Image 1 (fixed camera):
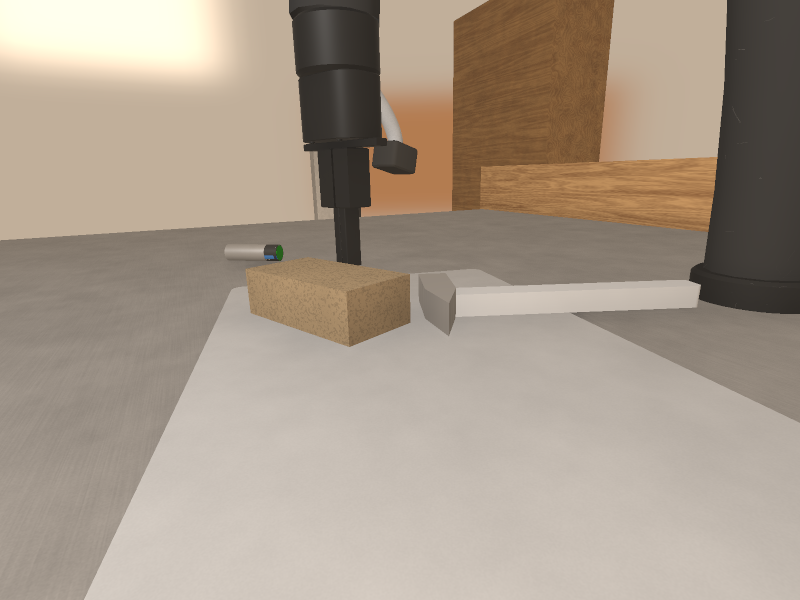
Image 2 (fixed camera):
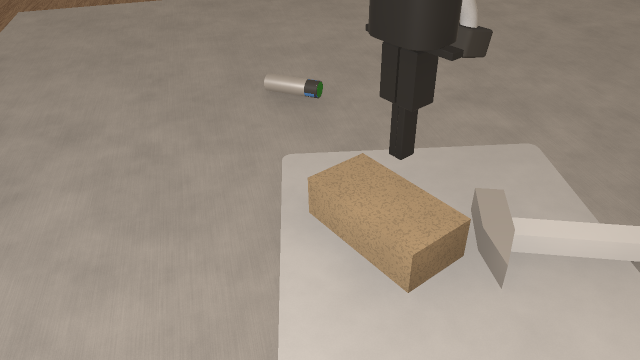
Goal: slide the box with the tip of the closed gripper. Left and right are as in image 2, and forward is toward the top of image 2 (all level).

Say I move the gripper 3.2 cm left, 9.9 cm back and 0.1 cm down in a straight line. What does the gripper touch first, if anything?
The box
